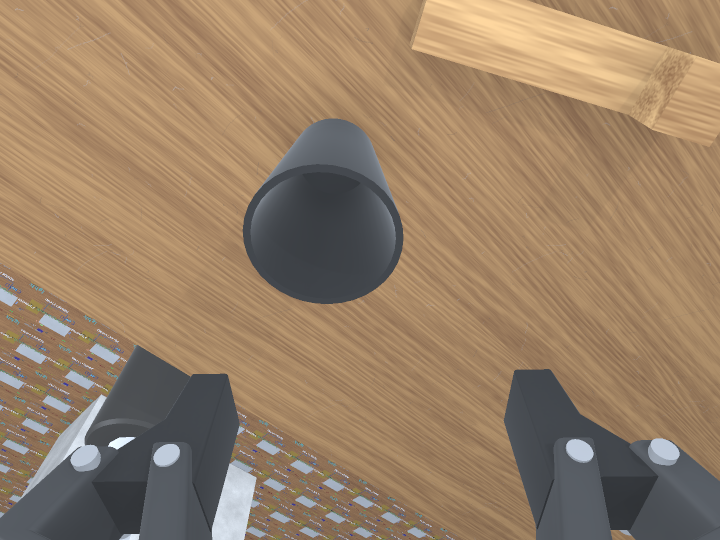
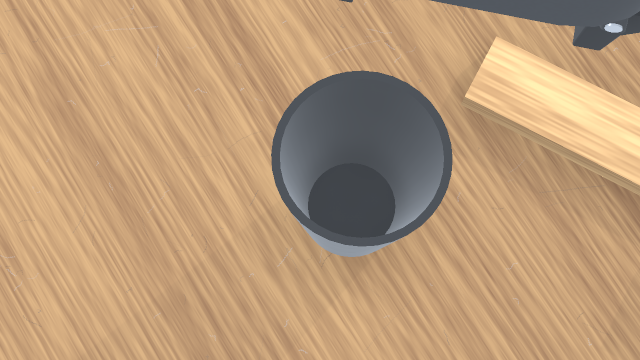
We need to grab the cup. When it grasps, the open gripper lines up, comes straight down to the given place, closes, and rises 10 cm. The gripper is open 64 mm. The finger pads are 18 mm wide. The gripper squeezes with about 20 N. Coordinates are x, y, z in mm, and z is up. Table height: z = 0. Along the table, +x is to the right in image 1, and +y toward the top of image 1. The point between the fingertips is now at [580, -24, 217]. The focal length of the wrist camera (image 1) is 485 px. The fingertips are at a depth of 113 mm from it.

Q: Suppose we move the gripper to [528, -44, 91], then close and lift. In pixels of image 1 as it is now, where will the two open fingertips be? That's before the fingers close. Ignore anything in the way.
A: [189, 223] and [324, 220]

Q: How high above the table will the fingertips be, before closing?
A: 91 mm

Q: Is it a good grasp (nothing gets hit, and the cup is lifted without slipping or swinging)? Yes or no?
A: Yes
